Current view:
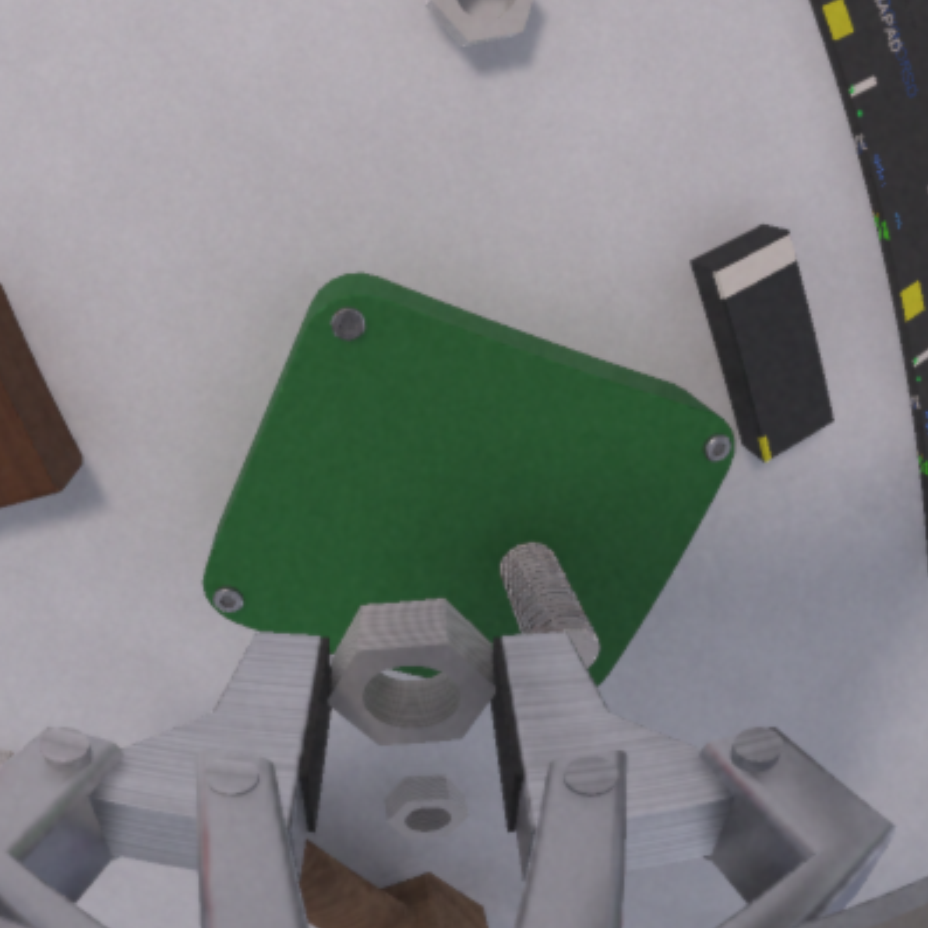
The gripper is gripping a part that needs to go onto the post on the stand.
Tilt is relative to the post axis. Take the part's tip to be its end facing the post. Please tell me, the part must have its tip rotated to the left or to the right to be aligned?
To the left.
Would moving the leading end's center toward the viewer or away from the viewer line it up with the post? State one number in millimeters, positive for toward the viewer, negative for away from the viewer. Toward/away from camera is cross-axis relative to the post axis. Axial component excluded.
-19
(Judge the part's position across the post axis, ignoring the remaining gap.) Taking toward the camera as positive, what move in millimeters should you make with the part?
-19 mm
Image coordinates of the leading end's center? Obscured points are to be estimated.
[411, 650]
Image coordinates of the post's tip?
[567, 655]
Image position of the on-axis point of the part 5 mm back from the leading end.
[411, 677]
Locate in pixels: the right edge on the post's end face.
[599, 644]
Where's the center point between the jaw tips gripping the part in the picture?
[411, 669]
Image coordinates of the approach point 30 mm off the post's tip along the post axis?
[634, 802]
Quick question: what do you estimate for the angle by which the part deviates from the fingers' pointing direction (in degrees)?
0°
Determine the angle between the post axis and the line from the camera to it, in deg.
43°
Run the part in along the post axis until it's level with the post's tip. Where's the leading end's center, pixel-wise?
[403, 594]
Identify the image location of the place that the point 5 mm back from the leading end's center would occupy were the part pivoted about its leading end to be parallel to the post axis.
[415, 676]
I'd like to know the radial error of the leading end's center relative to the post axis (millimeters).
27 mm
